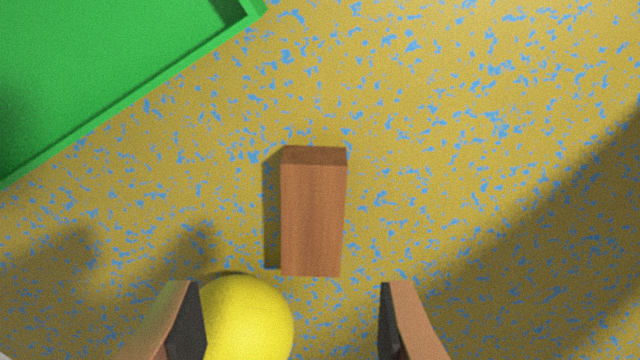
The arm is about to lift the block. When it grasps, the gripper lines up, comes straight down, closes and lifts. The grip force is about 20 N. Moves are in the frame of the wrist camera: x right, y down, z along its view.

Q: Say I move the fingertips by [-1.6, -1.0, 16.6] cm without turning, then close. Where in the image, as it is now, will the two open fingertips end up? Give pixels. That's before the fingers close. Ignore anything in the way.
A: [243, 223] and [320, 223]

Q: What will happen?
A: A finger hits the block on the way in.

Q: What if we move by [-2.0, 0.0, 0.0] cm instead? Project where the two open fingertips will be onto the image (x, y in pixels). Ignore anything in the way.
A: [132, 313] and [307, 313]

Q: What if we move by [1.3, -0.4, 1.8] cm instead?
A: [259, 284] and [413, 284]
